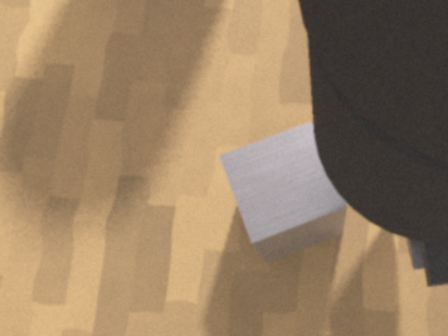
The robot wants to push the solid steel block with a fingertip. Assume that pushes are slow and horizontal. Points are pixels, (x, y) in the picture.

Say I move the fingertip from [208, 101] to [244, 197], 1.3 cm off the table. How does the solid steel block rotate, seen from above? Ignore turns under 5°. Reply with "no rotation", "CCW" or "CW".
CCW
